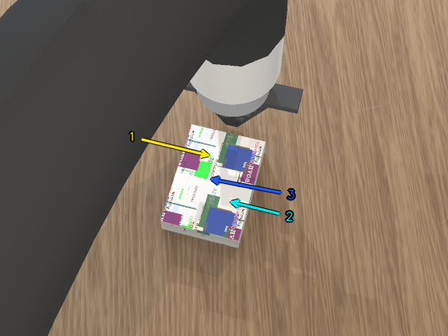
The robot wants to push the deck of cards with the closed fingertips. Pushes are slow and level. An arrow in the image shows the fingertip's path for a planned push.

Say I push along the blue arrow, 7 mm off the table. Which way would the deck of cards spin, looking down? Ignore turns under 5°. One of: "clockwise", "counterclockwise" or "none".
counterclockwise
